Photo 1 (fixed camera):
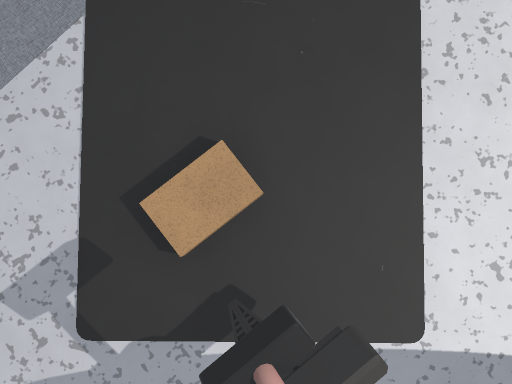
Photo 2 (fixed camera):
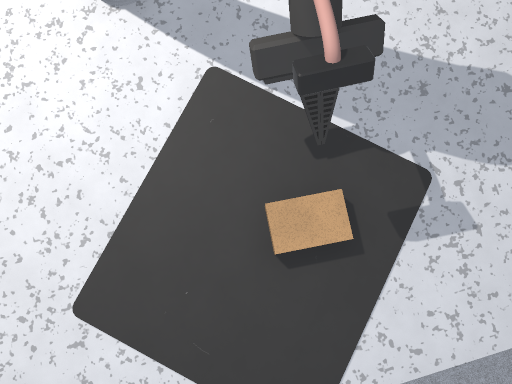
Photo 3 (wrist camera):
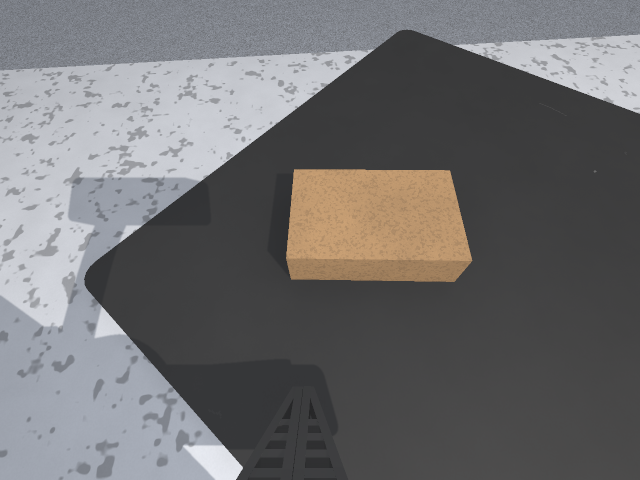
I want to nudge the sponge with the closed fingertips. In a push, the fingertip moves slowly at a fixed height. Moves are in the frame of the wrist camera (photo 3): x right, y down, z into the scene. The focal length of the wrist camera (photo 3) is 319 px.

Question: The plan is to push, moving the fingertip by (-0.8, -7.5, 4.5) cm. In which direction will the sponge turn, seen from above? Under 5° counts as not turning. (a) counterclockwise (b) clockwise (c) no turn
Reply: b

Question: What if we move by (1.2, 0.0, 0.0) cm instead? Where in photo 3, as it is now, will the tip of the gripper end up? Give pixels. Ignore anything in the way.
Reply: (329, 392)

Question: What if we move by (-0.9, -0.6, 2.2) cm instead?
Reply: (288, 359)

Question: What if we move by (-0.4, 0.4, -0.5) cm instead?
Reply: (293, 408)
